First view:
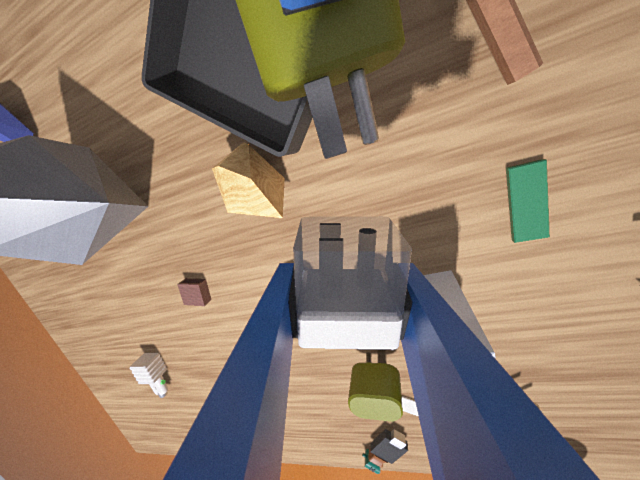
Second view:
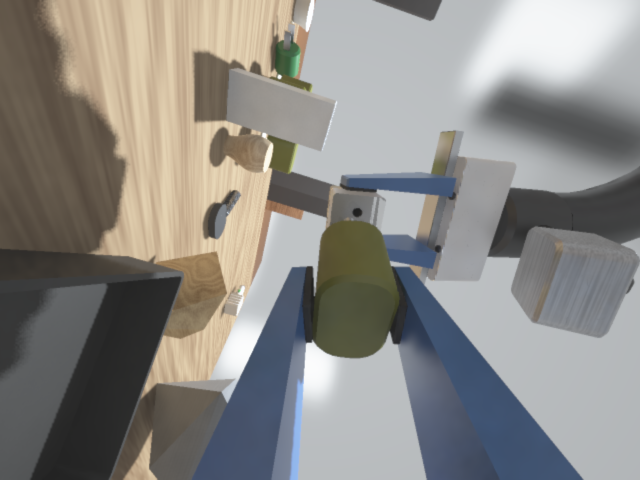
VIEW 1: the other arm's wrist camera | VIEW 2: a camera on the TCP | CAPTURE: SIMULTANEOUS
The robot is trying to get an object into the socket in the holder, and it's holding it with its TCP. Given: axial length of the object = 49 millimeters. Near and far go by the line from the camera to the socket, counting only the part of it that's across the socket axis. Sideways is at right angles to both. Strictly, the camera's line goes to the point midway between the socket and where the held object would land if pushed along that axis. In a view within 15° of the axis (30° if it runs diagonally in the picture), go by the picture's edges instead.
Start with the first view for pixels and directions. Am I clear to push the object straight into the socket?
No. Swing the object's rear end 16° to the right, pivoting on its tip. Shift the object 7.5 mm toward the viewer. Then guide it straight in.
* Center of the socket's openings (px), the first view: (347, 231)
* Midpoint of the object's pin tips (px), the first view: (351, 149)
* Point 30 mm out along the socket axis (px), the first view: (351, 120)
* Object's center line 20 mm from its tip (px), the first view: (332, 74)
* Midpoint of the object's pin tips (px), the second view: (347, 232)
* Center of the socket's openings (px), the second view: (355, 223)
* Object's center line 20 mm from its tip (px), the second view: (348, 261)
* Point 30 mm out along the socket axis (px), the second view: (366, 242)
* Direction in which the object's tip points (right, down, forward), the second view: [0.07, -0.55, 0.83]
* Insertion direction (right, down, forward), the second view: [0.01, -0.31, 0.95]
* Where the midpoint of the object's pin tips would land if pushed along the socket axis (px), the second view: (342, 220)
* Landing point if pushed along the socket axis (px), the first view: (349, 222)
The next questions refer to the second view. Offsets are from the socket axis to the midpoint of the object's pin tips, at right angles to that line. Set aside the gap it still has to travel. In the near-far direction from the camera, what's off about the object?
It's too near the camera.
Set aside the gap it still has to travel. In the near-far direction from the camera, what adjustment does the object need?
Move it farther from the camera.
